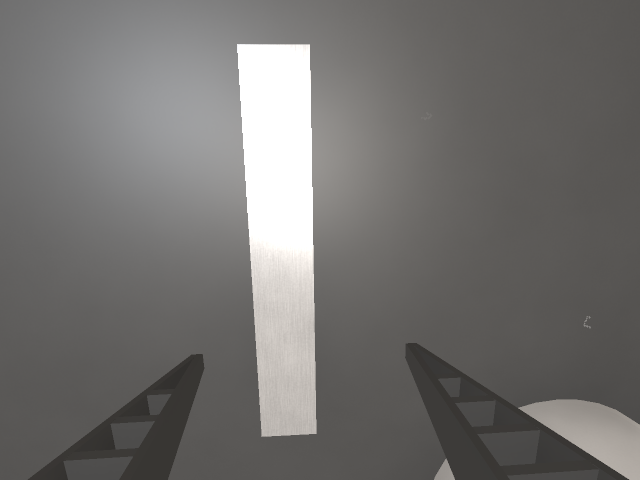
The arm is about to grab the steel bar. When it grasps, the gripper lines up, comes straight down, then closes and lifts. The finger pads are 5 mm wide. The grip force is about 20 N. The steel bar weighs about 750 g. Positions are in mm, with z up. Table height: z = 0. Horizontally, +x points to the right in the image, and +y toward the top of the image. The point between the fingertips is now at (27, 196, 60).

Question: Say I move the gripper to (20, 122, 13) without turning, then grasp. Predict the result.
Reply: The fingers miss it, and close on air.

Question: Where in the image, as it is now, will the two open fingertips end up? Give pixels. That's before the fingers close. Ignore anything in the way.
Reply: (223, 438) and (356, 430)

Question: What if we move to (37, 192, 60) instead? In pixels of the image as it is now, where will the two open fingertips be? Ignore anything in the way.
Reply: (235, 370) and (433, 360)

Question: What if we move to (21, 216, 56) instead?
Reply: (183, 298) and (387, 289)

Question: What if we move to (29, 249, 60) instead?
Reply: (197, 196) and (424, 188)

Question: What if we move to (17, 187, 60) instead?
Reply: (173, 385) and (373, 374)

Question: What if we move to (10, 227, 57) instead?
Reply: (142, 267) and (357, 258)

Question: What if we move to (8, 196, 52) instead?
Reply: (153, 349) and (346, 339)

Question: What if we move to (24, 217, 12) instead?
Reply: (218, 254) and (370, 248)

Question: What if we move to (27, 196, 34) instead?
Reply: (219, 323) and (387, 315)
